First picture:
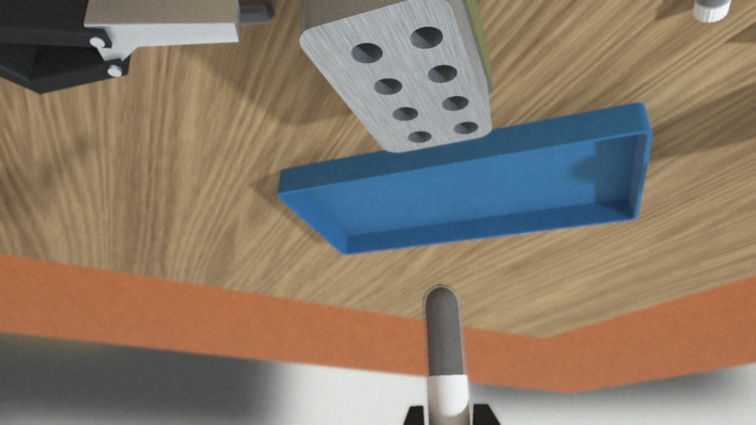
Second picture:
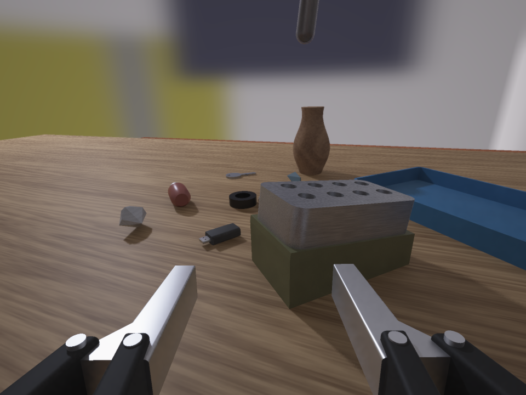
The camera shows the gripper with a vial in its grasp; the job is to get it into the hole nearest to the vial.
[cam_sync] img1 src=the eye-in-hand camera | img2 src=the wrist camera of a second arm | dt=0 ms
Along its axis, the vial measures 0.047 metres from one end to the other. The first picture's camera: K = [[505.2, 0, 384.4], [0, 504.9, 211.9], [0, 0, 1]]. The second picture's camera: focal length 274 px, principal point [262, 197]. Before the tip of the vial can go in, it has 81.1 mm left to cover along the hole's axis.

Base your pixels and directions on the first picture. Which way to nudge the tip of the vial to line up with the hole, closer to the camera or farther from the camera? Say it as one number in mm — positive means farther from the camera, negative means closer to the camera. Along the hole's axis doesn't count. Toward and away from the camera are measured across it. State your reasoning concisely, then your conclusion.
The first picture: tip at [440, 284], hole at [426, 38]
The second picture: tip at [304, 43], hole at [288, 185]
Let g be the gap along the axis, d the offset away from the first picture's camera, and s the offset to the right in the first picture
s ≈ -0.4 mm
In the first picture it looks 61.9 mm out along the axis: 0.77 g + 0.63 d = 61.9
In the second picture it looks -1.3 mm across the axis (right is positive): 0.95 d - 0.32 s = -1.3
Solving: g = 81.6 mm, d = -1.5 mm
So: +1.5

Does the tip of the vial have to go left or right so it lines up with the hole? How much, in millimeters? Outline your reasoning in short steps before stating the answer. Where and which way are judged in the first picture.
Tip at [440, 284], hole at [426, 38]
Gap along the axis ≈ 81.1 mm
Pushed straight in, it lands at [424, 34]
Its miss has a component of 1.3 px left
Scale that way ≈ 3.13 px/mm
Offset = 1.3 / 3.13 = 0.4 mm
So: Right, 0.4 mm

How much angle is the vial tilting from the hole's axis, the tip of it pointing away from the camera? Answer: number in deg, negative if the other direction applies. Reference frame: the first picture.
0

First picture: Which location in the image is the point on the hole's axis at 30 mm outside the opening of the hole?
[431, 119]

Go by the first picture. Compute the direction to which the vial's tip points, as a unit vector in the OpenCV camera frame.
[-0.03, -0.94, 0.34]

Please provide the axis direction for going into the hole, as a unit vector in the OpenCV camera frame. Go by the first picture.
[-0.02, -0.94, 0.35]

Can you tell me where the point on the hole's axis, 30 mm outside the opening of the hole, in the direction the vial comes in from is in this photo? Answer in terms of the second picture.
[294, 138]

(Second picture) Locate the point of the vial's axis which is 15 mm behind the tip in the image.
[307, 12]

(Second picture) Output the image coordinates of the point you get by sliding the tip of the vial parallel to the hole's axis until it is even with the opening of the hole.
[286, 186]

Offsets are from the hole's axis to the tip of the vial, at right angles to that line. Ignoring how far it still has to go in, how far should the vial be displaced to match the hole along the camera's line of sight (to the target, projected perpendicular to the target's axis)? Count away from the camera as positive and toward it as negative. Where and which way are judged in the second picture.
+0.9 mm
